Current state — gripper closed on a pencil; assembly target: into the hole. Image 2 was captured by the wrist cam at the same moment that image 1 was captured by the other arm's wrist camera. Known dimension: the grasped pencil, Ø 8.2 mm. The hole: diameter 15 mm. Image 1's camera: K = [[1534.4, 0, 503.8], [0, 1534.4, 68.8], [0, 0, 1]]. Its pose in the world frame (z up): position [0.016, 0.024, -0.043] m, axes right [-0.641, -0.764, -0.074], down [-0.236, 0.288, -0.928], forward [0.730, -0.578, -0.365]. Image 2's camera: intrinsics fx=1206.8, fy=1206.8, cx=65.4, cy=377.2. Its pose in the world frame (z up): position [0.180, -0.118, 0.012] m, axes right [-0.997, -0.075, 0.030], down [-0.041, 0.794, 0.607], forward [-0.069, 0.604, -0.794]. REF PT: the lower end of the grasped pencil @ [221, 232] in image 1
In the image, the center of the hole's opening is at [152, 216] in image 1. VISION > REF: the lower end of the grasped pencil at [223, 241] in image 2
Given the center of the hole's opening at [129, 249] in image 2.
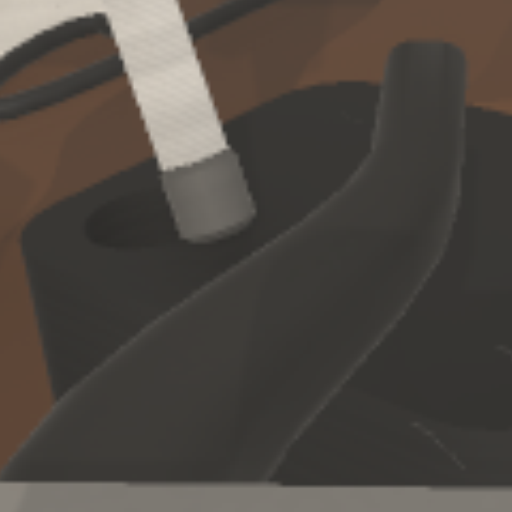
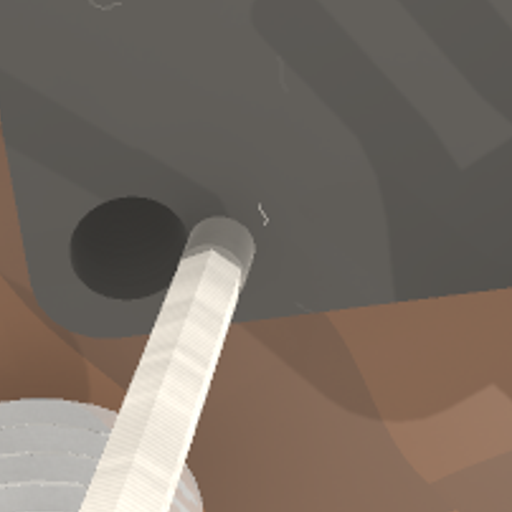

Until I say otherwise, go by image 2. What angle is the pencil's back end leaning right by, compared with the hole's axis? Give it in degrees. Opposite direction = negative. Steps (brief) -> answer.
Leading end at [223, 241]
30 mm back along its center line: [169, 388]
If it were straight, that would be at [261, 391]
The difference has a component of 89.6 px left
At about 9.68 px/mm, that's 89.6 / 9.68 = 9.3 mm
Its back end leans asin(9.3 / 30) = 18° that way, so its leading end points right
Answer: -18
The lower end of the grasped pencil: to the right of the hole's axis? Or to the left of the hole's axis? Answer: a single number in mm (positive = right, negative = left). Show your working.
Leading end at [223, 241], hole at [129, 249]
Gap along the axis ≈ 1.1 mm
Pushed straight in, it lands at [221, 237]
Its miss has a component of 93.3 px right
Scale that way ≈ 8.09 px/mm
Offset = 93.3 / 8.09 = 11.5 mm
Answer: +11.5
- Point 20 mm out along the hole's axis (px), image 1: [122, 48]
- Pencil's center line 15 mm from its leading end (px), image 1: [174, 99]
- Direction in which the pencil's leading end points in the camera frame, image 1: [0.30, 0.94, 0.14]
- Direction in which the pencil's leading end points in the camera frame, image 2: [0.28, -0.60, 0.75]
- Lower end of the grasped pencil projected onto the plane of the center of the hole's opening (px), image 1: [223, 241]
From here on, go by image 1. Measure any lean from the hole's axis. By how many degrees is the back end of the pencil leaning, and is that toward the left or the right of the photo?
10°, toward the left.
